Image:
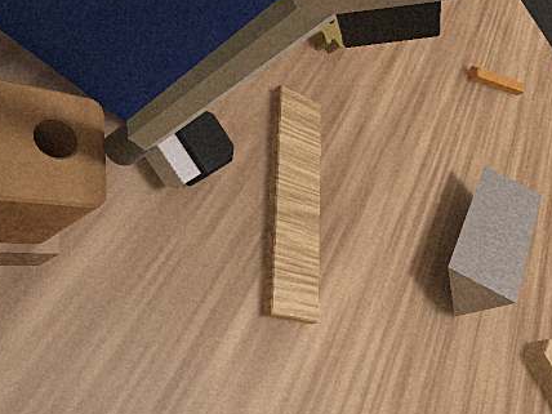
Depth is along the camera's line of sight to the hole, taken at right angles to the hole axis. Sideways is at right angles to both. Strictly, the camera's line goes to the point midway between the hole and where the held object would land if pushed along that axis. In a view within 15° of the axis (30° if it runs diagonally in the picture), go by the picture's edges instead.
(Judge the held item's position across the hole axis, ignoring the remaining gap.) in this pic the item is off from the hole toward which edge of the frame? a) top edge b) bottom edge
b
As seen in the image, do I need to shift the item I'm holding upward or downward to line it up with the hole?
upward
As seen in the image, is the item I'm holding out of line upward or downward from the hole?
downward
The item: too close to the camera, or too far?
Too far
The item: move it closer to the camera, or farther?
Closer
